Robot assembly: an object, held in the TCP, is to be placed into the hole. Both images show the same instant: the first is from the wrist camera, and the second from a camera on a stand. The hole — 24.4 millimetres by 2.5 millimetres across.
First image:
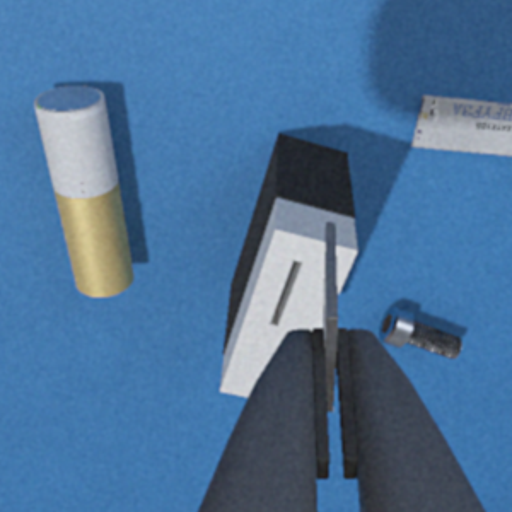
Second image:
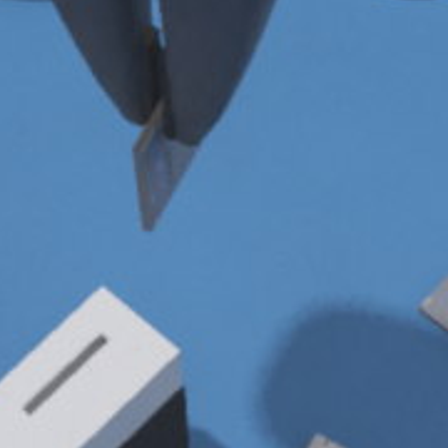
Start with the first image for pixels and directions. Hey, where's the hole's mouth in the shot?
(285, 295)

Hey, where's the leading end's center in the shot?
(328, 268)

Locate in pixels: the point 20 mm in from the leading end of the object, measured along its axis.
(329, 326)

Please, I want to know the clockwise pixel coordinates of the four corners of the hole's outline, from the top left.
(293, 261), (302, 263), (277, 326), (269, 325)

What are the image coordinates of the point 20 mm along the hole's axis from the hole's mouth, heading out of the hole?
(284, 341)

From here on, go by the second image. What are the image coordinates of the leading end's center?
(172, 187)

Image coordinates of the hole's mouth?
(65, 373)

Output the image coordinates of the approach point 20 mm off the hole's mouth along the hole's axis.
(59, 330)

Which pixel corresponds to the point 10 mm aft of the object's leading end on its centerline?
(169, 162)

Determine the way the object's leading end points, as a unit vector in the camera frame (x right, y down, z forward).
[0.06, 0.59, 0.80]

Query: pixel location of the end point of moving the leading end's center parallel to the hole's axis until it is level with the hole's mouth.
(177, 265)

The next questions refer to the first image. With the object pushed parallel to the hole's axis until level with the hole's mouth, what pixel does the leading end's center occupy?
(323, 191)

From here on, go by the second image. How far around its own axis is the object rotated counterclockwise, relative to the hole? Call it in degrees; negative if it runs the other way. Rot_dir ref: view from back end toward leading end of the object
17.1

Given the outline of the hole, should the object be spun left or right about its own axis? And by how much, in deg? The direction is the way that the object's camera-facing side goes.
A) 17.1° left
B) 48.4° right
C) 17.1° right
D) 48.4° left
A

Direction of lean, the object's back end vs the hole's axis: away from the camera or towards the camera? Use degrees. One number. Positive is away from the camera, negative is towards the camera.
1.5

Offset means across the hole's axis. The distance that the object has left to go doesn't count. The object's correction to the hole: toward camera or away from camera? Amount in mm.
Toward camera, 23.5 mm.

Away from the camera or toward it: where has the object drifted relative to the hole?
Away from it

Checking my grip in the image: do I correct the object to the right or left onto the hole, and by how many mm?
Left, 26.8 mm

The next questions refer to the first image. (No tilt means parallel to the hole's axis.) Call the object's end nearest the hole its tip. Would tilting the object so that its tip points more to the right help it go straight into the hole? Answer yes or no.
no

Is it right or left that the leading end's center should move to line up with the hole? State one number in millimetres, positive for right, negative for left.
-11.0

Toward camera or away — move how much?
33.9 mm away from the camera.

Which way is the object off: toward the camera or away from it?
Toward the camera, 33.9 mm.
